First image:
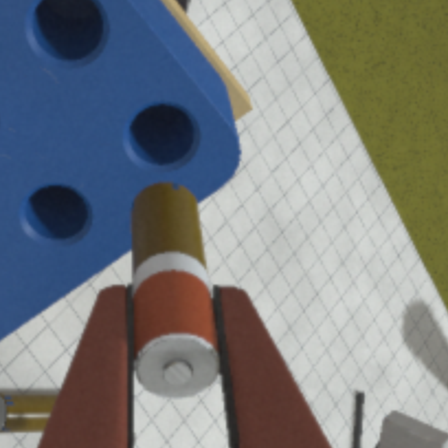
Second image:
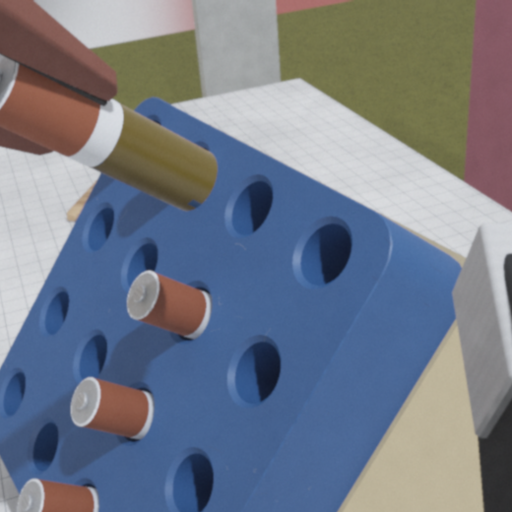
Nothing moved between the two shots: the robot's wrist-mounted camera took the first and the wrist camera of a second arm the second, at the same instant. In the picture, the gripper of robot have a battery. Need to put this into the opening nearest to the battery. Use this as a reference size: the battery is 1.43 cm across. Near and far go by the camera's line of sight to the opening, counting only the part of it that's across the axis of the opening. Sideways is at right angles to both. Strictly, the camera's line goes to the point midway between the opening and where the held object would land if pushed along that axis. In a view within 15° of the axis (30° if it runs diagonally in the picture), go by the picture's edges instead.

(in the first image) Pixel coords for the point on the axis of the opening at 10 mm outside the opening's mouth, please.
(162, 155)

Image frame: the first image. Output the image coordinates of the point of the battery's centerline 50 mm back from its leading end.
(177, 369)

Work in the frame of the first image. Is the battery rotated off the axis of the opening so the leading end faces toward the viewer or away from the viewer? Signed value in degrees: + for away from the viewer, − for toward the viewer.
-1

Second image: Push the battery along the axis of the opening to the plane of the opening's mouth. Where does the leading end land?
(317, 243)

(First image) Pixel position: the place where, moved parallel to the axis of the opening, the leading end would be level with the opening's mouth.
(158, 126)

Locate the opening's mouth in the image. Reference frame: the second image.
(321, 252)

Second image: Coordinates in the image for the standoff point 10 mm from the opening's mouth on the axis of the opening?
(295, 239)

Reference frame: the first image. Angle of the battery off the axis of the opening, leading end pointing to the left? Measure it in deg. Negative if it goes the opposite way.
0

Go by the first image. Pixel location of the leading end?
(164, 210)

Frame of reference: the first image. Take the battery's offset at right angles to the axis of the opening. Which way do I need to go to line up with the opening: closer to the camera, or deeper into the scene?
Deeper into the scene.

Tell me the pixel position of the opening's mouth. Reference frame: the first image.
(161, 137)

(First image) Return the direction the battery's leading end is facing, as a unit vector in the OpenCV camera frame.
[-0.02, -0.60, 0.80]

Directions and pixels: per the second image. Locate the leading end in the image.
(196, 181)

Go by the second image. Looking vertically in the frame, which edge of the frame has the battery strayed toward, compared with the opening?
The top edge
